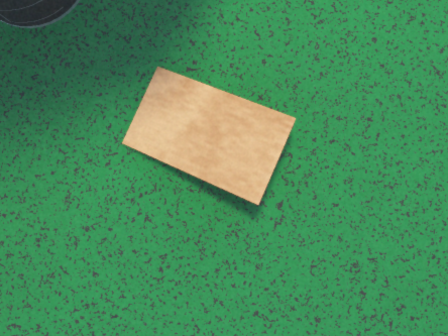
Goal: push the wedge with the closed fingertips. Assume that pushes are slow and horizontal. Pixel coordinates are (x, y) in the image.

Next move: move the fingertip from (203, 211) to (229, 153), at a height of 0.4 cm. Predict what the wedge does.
It slides, and turns counterclockwise by about 25° (seen from above).
